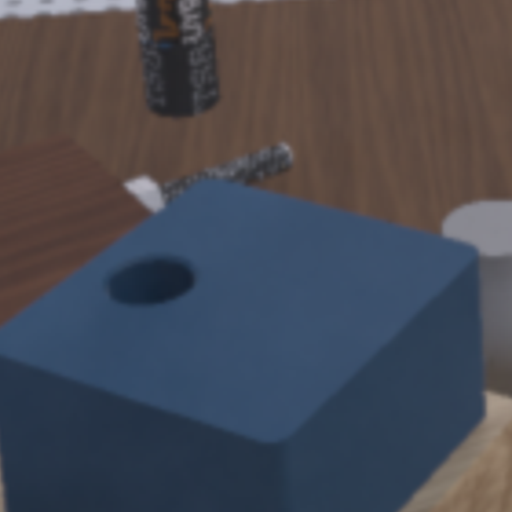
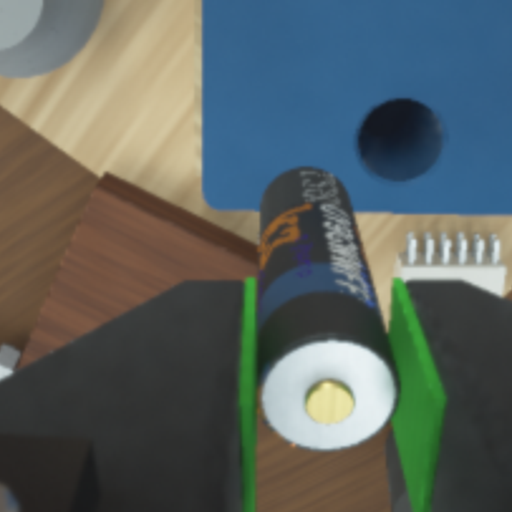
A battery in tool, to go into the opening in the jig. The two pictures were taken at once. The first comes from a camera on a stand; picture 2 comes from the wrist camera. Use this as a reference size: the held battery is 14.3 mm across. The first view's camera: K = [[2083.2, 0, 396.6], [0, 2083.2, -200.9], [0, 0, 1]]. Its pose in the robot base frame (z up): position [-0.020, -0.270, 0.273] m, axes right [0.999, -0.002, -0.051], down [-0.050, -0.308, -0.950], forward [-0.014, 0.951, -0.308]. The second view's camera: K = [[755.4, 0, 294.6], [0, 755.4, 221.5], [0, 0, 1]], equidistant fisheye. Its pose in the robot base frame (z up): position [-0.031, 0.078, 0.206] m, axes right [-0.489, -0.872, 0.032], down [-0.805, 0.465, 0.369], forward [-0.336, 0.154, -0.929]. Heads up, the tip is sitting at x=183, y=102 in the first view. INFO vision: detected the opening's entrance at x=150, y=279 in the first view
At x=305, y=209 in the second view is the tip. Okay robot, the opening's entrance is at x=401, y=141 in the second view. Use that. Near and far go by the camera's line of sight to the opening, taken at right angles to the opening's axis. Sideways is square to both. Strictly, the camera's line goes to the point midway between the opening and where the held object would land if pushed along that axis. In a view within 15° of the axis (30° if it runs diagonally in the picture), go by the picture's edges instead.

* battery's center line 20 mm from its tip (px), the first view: x=173, y=7
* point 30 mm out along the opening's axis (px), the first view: x=136, y=135
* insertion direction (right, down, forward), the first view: [0.05, 0.95, 0.31]
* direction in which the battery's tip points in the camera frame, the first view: [0.06, 0.95, 0.30]
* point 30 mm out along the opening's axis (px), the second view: x=433, y=194
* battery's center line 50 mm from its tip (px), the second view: x=328, y=398
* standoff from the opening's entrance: 27.2 mm
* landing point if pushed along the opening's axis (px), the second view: x=299, y=158
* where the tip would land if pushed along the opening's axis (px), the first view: x=195, y=227
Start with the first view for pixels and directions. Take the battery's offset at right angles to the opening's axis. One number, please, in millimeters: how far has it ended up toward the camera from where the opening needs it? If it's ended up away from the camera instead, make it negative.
-17.5 mm
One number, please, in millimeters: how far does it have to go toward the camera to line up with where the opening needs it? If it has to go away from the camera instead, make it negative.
+17.5 mm
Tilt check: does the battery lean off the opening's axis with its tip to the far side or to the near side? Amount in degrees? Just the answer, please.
0°
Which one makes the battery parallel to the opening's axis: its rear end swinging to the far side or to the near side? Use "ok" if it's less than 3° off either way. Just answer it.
ok
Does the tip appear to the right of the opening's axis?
yes
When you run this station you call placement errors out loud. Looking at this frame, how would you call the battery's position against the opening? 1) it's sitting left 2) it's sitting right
2
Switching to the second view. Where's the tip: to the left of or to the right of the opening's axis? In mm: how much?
left, 19.5 mm
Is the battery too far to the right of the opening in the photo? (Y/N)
N
